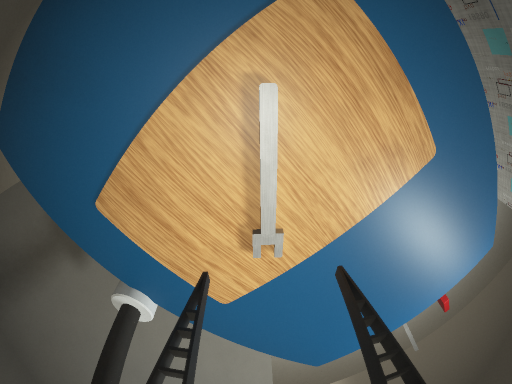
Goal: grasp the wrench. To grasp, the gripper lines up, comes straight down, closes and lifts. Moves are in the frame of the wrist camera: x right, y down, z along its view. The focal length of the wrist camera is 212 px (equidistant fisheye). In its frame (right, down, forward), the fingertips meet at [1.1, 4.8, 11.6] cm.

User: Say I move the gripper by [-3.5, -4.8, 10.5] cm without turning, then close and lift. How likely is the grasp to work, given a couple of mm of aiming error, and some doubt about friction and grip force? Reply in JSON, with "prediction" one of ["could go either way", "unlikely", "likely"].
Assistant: {"prediction": "unlikely"}

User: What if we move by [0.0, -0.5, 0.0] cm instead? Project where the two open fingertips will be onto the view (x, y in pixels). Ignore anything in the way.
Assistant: [208, 268] and [336, 262]

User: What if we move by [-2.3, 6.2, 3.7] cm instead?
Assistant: [196, 322] and [285, 322]
